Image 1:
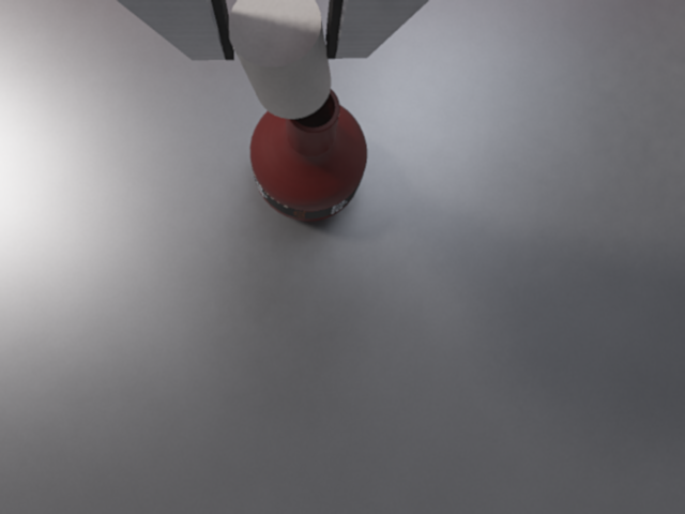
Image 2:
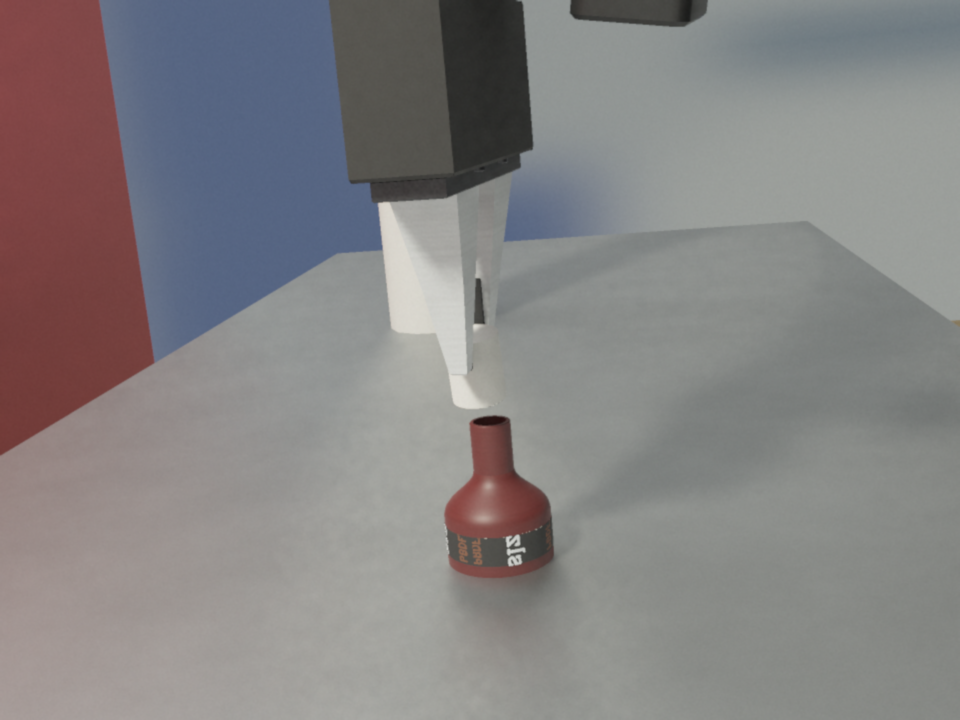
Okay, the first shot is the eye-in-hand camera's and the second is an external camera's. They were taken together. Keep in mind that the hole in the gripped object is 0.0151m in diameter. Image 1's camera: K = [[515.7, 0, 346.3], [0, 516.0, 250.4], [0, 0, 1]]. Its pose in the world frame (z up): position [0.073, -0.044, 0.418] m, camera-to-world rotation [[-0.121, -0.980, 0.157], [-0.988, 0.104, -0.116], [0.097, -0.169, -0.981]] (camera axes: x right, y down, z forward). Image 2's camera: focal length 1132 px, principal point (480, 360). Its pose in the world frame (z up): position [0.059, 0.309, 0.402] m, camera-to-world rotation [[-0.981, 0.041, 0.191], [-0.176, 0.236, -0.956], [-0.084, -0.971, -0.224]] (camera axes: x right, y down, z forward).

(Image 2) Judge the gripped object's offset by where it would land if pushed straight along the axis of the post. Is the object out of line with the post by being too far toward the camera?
Yes
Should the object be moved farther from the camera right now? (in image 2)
Yes
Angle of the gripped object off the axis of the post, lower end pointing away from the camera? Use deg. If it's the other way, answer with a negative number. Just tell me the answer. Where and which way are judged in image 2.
8
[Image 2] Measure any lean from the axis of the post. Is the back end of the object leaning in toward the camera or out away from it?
toward
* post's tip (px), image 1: (312, 106)
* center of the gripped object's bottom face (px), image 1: (293, 83)
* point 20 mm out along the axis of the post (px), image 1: (315, 64)
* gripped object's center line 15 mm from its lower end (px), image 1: (281, 47)
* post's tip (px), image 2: (489, 420)
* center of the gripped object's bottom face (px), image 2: (480, 398)
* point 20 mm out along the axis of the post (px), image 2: (484, 363)
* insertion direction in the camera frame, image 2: [0.08, 0.97, 0.22]
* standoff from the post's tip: 9.4 mm
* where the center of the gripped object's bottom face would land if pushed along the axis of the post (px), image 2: (482, 425)
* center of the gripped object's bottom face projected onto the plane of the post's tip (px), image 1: (293, 101)
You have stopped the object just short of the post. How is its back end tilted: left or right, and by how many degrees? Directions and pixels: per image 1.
Left, 9°
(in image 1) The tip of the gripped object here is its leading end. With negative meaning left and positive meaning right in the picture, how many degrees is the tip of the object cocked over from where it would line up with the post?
9°
